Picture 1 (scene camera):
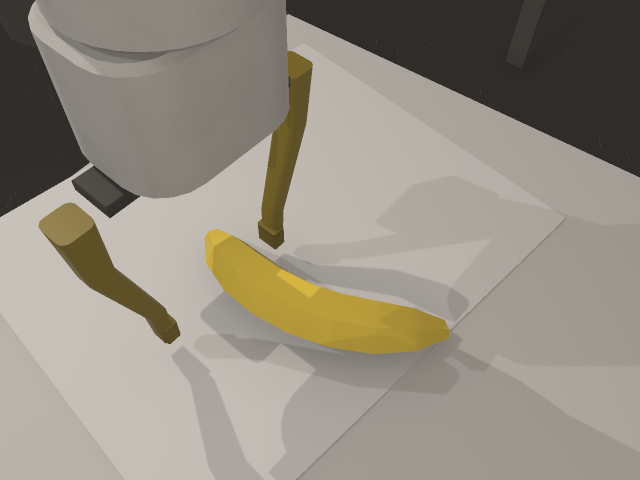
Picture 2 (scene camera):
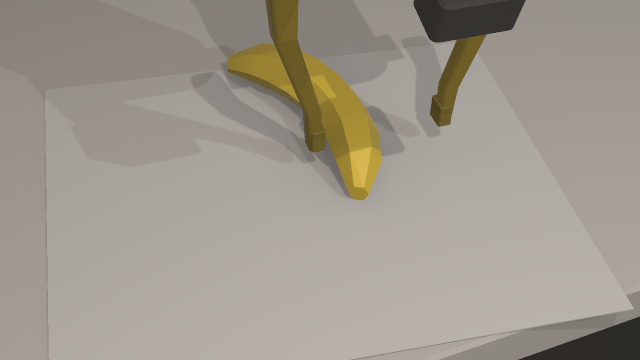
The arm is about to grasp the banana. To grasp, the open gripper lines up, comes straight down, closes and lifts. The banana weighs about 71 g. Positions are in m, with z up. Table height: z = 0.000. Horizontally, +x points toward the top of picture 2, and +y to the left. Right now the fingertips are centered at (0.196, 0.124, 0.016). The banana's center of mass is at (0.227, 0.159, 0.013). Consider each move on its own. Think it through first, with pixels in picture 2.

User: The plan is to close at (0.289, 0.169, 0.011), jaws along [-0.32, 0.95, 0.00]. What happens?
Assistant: Open fingertips: (251, 52) and (352, 35)
Their height above the table: 0.011 m
Way in: a finger hits the banana at (252, 48).
Answer: A finger hits the banana on the way in.

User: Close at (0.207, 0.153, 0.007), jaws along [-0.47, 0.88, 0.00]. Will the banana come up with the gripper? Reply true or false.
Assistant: Open fingertips: (276, 147) and (378, 113)
Their height above the table: 0.007 m
Way in: clear.
The fingers overlap it by 0.020 m from their tips.
Width at the pads: 0.033 m
Once gripped, the pads press on it about 10° from head-on.
Weight: about 71 g
Center of mass: (317, 101), 0.020 m horizontally from the middle of where it's gripped
The pads can hold that.
Answer: true

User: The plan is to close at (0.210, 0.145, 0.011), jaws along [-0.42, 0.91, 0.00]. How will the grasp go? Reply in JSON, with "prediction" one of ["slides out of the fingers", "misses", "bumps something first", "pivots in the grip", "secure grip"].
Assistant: Open fingertips: (287, 138) and (392, 108)
Their height above the table: 0.011 m
Way in: clear.
The fingers overlap it by 0.017 m from their tips.
Width at the pads: 0.032 m
Once gripped, the pads press on it head-on.
Weight: about 71 g
Center of mass: (317, 101), 0.021 m horizontally from the middle of where it's gripped
The pads can hold that.
Answer: {"prediction": "secure grip"}

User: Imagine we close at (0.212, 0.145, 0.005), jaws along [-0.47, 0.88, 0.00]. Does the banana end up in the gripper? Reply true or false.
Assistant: Open fingertips: (288, 144) and (389, 111)
Their height above the table: 0.005 m
Way in: clear.
The fingers overlap it by 0.023 m from their tips.
Width at the pads: 0.032 m
Once gripped, the pads press on it head-on.
Weight: about 71 g
Center of mass: (317, 101), 0.020 m horizontally from the middle of where it's gripped
The pads can hold that.
Answer: true

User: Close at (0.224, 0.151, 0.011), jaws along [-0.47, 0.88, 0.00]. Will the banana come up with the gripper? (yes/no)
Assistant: Open fingertips: (278, 123) and (379, 91)
Their height above the table: 0.011 m
Way in: clear.
The fingers overlap it by 0.017 m from their tips.
Width at the pads: 0.031 m
Once gripped, the pads press on it head-on.
Weight: about 71 g
Center of mass: (317, 101), 0.008 m horizontally from the middle of where it's gripped
The pads can hold that.
Answer: yes

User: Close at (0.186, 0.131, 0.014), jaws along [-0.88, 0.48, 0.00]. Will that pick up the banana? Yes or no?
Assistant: Open fingertips: (339, 182) and (393, 112)
Their height above the table: 0.014 m
Way in: clear.
The fingers overlap it by 0.012 m from their tips.
They meet a corner or a slope.
That's too steep for friction to hold.
Answer: No

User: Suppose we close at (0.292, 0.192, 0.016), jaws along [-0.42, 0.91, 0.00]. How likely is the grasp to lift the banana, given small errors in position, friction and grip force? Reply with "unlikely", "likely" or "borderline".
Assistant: Open fingertips: (217, 46) and (315, 22)
Their height above the table: 0.016 m
Way in: clear.
Between the pads: nothing. They close 0.006 m to the side of it.
Answer: unlikely

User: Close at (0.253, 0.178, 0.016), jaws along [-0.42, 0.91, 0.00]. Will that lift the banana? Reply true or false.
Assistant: Open fingertips: (235, 84) and (337, 58)
Their height above the table: 0.016 m
Way in: clear.
The fingers overlap it by 0.012 m from their tips.
They meet a corner or a slope.
That's too steep for friction to hold.
Answer: false
